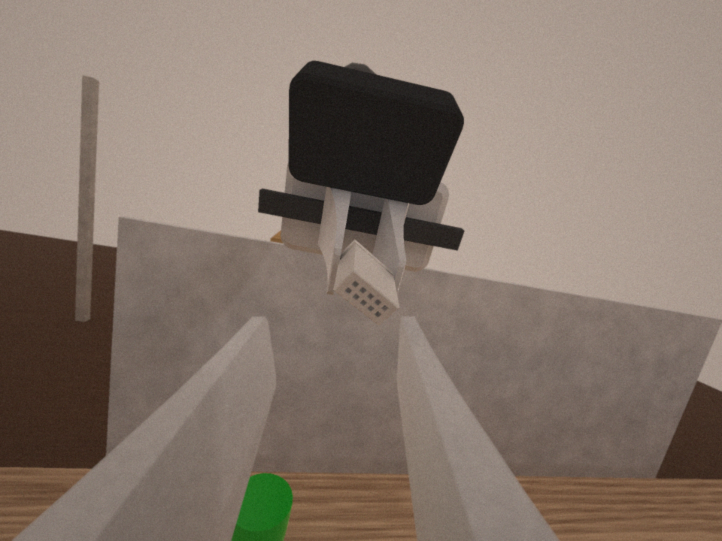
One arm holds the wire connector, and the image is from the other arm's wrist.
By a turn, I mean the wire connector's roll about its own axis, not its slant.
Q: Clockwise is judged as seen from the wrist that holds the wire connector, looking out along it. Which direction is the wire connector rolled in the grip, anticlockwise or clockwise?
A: anticlockwise
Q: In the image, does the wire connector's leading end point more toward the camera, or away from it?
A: toward
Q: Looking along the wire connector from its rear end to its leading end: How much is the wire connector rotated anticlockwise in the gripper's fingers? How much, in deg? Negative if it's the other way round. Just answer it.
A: 31
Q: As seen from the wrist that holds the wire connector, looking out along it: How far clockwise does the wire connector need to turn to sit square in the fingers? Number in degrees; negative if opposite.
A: 31
